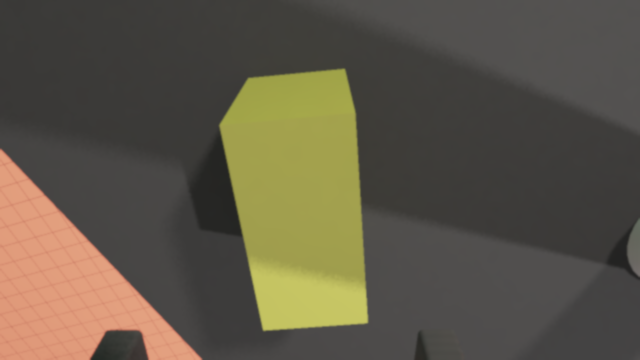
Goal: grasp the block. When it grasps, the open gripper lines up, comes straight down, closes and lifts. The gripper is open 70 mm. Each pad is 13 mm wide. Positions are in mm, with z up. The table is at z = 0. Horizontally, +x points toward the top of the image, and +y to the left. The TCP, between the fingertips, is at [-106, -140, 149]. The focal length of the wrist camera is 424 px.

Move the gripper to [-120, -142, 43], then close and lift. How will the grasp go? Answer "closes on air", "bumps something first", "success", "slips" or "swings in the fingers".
success

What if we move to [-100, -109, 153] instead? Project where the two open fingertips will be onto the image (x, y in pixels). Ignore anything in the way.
[12, 346] and [293, 345]

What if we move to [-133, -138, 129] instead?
[179, 359] and [388, 358]

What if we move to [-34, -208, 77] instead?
[388, 24] and [595, 24]

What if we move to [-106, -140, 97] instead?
[198, 236] and [386, 236]

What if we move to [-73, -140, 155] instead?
[110, 262] and [435, 261]

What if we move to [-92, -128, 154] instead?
[80, 326] and [374, 326]
